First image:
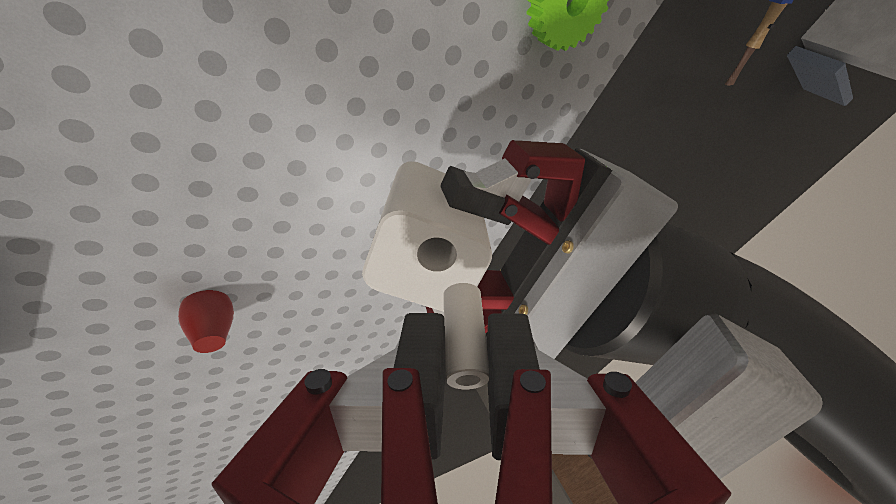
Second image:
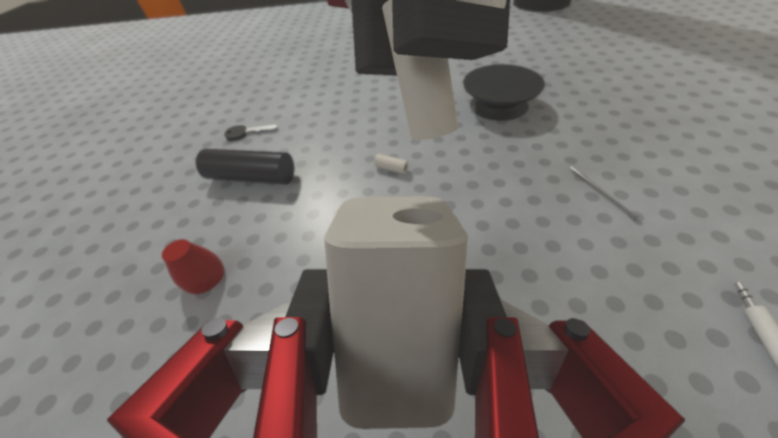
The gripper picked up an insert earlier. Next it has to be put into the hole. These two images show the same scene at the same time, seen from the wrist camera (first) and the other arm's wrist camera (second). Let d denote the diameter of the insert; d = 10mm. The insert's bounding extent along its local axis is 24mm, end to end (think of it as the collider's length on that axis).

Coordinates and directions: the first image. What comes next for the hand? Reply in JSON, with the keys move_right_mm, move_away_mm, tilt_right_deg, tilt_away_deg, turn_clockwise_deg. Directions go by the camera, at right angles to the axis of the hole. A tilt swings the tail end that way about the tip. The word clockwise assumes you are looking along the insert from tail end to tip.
{"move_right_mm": -7.0, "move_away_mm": -0.2, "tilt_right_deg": -1, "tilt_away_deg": -15, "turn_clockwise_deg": 0}
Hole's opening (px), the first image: (436, 255)
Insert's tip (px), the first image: (462, 294)
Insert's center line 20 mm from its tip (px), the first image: (466, 364)
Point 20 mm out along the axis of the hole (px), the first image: (435, 293)
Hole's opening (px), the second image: (417, 215)
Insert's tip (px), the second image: (434, 132)
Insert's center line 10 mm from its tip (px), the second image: (424, 81)
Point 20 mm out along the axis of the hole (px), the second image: (419, 133)
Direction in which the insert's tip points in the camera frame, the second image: [0.24, 0.87, 0.44]
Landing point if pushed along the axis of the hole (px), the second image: (431, 224)
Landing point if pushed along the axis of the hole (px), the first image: (459, 255)
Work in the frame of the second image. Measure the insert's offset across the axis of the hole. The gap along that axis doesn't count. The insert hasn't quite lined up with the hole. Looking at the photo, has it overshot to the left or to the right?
It has overshot to the right.
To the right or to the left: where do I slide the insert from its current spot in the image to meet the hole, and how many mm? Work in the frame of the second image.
To the left, 3 mm
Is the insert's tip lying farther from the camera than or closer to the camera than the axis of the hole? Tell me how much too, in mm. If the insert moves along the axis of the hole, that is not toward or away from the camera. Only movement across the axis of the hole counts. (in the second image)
Closer, 6 mm
